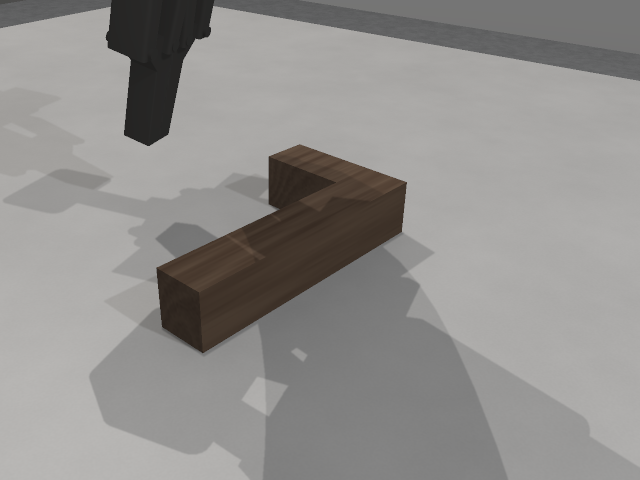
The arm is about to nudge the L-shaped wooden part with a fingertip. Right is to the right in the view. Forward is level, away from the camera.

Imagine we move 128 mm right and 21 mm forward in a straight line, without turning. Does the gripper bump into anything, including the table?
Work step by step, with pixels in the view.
Path of the gripper's tip: (146, 134) to (439, 126)
Height above the table: 34 mm to 34 mm
Nothing is in the way.
Answer: No
